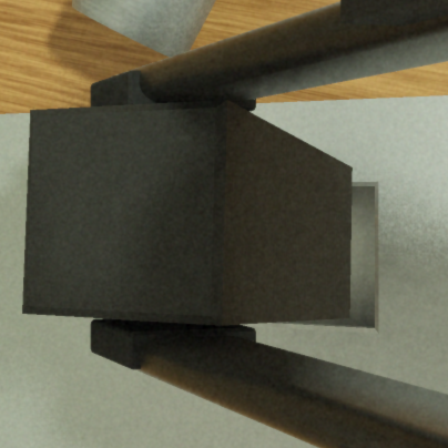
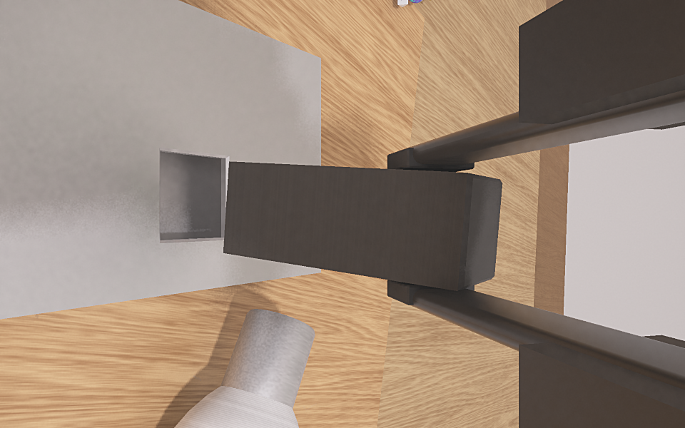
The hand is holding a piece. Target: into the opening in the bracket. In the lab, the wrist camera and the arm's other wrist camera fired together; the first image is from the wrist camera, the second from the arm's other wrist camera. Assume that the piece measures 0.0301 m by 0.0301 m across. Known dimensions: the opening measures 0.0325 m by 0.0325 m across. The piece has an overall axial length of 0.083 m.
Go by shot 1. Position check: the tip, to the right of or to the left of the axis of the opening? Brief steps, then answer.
Tip at (277,241), opening at (301,255)
Gap along the axis ≈ 30.6 mm
Pushed straight in, it lands at (307,236)
Its miss has a component of 5.9 px to the right
Scale that way ≈ 4.35 px/mm
Offset = 5.9 / 4.35 = 1.4 mm
=> Right

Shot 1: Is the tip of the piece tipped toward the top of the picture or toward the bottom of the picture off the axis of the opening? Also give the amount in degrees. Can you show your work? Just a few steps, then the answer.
Tip at (277,241)
50 mm back along its center line: (196,225)
If it were straight, that would be at (209,252)
The difference has a component of 25.9 px toward the top of the picture
At about 6.04 px/mm, that's 25.9 / 6.04 = 4.3 mm
Its rear end leans asin(4.3 / 50) = 5° that way, so its tip points toward the bottom of the picture
=> Down, 5 degrees

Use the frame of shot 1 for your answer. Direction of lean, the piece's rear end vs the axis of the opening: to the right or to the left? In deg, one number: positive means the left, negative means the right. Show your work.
Tip at (277,241)
50 mm back along its center line: (196,225)
If it were straight, that would be at (209,252)
The difference has a component of 13.4 px to the left
At about 5.88 px/mm, that's 13.4 / 5.88 = 2.3 mm
Its rear end leans asin(2.3 / 50) = 3° that way, so its tip points to the right
=> 3

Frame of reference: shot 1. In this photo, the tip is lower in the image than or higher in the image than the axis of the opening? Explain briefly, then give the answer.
Tip at (277,241), opening at (301,255)
Gap along the axis ≈ 30.6 mm
Pushed straight in, it lands at (307,236)
Its miss has a component of 19.2 px toward the top of the picture
Scale that way ≈ 4.27 px/mm
Offset = 19.2 / 4.27 = 4.5 mm
=> Higher
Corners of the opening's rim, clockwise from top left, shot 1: (232,186), (374,185), (374,328), (232,321)
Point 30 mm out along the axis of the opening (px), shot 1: (271,262)
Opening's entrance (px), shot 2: (196,196)
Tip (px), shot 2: (253,207)
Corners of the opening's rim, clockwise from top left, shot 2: (161,150), (227,158), (227,237), (161,240)
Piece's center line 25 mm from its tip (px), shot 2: (312,213)
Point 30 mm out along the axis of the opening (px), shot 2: (254,195)
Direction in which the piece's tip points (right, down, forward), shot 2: [-0.86, -0.09, 0.51]
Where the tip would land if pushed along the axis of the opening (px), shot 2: (194,208)
